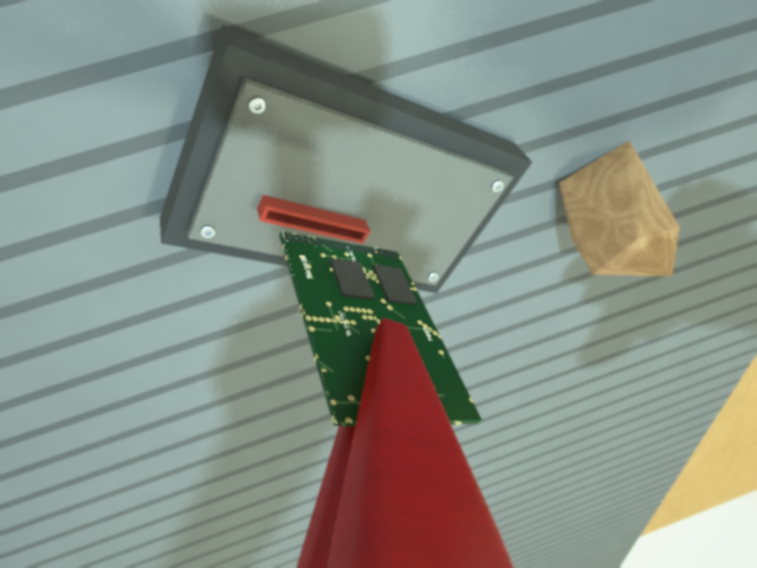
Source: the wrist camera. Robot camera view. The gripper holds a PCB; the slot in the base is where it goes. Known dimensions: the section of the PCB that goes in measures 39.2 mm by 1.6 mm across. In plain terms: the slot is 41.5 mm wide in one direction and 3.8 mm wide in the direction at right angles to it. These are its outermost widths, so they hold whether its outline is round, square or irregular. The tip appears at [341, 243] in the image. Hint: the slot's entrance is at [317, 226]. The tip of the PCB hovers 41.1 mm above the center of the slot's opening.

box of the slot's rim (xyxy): [264, 210, 365, 240]
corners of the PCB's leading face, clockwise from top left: [281, 230], [397, 251], [395, 255], [279, 235]
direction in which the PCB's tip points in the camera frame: [-0.30, -0.68, 0.67]
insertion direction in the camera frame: [-0.30, -0.68, 0.67]
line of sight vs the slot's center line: 40 degrees
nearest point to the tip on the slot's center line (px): [345, 301]
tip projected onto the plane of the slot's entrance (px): [311, 168]
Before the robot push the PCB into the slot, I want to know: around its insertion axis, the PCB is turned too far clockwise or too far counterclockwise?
Too far counterclockwise
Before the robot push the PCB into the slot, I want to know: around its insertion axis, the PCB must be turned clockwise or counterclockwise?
Clockwise
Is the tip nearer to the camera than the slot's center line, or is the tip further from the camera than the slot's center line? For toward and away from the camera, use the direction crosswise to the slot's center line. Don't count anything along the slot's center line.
nearer
